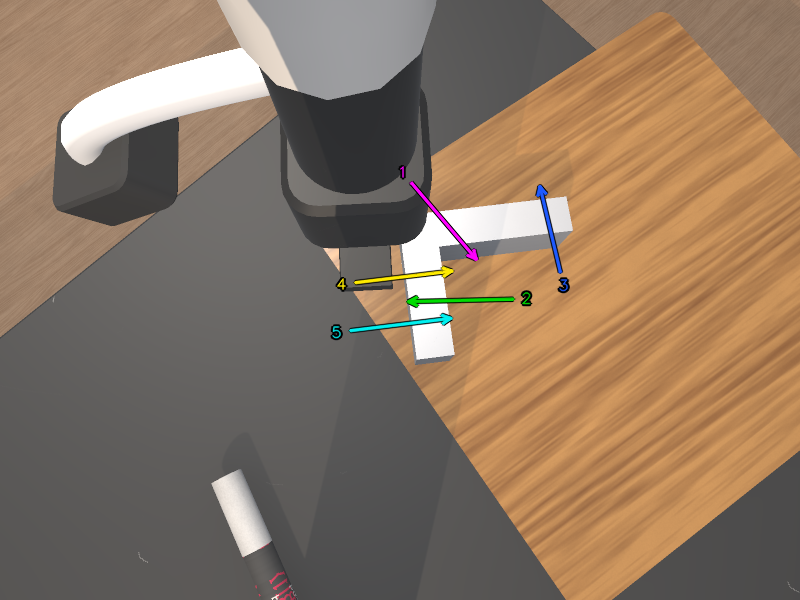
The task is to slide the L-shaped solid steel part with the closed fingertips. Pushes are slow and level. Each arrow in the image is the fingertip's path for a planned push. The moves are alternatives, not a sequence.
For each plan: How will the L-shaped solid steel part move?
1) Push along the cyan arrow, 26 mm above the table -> It slides, and turns counterclockwise by about 20° (seen from above).
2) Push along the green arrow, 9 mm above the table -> It slides, and turns clockwise by about 15° (seen from above).
